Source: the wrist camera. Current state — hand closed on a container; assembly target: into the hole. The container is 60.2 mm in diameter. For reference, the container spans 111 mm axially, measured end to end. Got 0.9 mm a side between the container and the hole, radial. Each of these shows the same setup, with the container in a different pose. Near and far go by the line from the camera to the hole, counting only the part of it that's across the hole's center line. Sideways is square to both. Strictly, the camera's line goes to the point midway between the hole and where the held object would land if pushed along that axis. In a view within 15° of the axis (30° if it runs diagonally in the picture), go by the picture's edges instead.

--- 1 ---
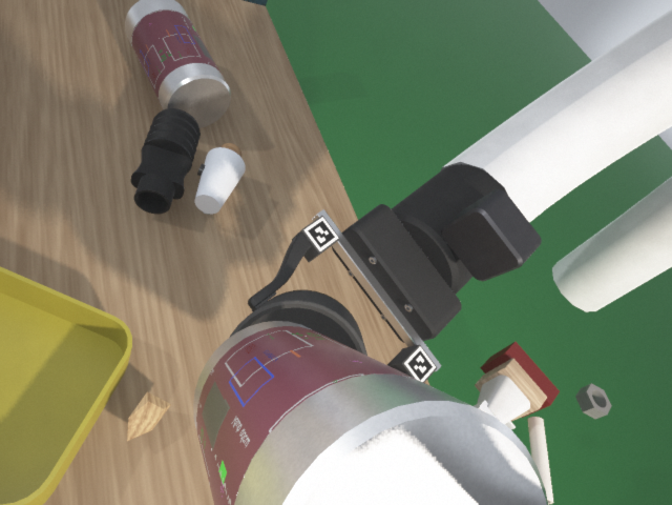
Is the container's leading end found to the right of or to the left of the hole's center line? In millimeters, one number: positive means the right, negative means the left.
-5.5
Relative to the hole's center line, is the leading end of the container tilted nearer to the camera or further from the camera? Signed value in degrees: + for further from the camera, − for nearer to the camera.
9

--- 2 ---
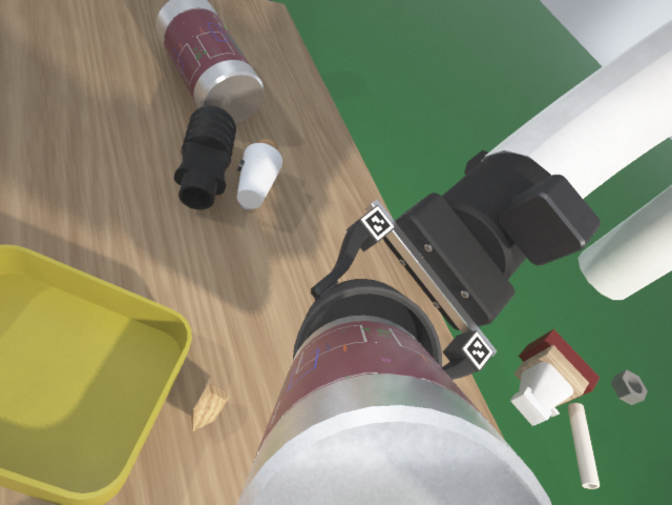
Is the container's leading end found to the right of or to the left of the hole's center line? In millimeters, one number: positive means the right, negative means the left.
-4.3
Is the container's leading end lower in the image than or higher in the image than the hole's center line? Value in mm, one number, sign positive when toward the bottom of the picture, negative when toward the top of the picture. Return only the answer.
4.7
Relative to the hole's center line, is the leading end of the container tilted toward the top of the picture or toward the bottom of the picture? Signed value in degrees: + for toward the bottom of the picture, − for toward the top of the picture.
0

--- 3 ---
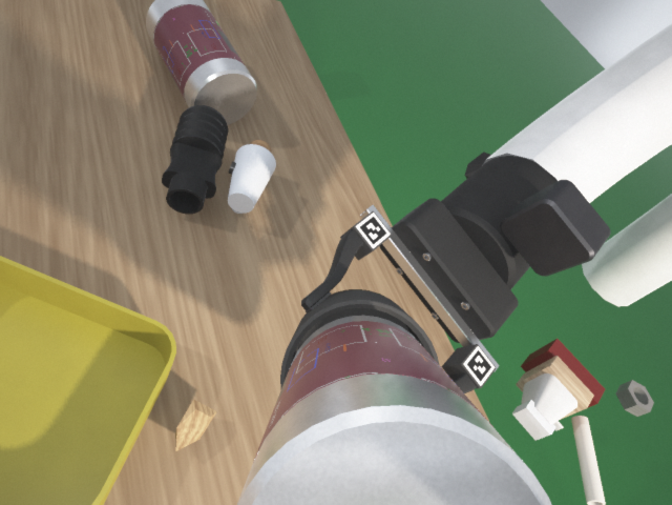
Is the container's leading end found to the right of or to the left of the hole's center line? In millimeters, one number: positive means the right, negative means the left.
-0.4
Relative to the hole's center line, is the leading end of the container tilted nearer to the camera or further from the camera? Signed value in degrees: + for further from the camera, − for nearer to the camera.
0
